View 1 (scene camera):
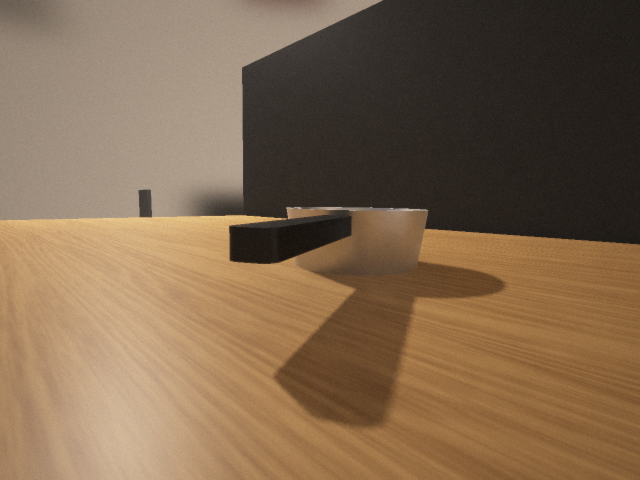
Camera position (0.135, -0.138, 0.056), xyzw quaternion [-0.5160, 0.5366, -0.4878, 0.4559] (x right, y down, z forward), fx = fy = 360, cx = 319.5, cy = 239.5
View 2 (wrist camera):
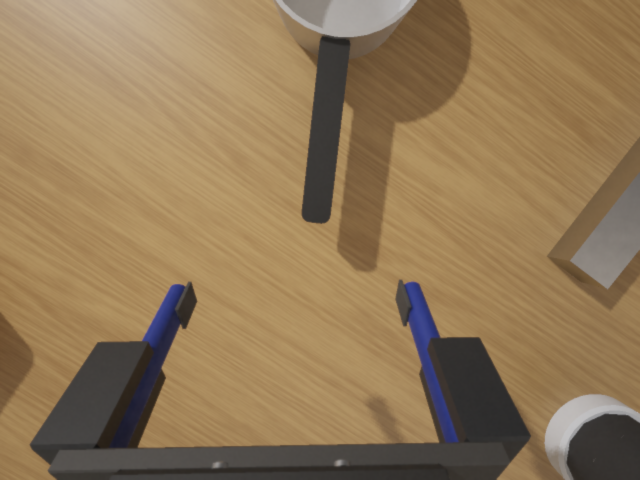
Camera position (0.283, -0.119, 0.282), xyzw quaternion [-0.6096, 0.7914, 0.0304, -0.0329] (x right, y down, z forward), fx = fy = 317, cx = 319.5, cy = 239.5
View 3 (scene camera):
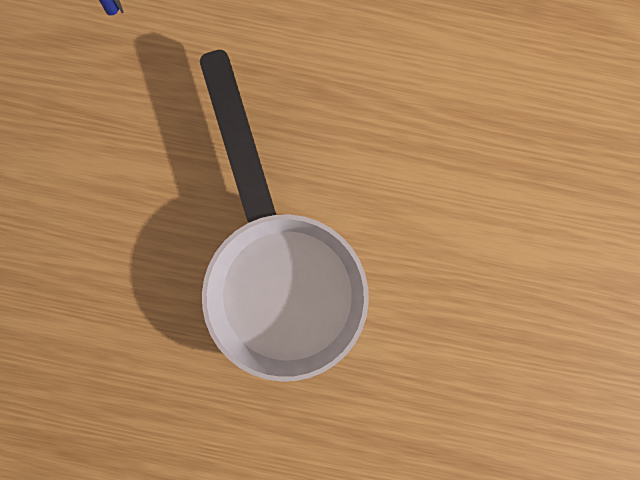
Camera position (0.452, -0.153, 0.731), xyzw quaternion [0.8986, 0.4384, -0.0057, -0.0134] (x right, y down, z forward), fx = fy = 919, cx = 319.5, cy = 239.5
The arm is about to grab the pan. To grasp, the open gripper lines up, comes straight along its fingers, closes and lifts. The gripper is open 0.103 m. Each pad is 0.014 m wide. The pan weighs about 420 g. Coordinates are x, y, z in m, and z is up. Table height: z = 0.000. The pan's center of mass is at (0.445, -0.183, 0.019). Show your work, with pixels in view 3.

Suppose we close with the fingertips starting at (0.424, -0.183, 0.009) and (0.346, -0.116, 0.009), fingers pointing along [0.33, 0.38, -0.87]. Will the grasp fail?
Open fingertips: (266, 261) and (272, 131)
Their height above the table: 0.009 m
Way in: a finger hits the pan at (233, 121).
Answer: Yes
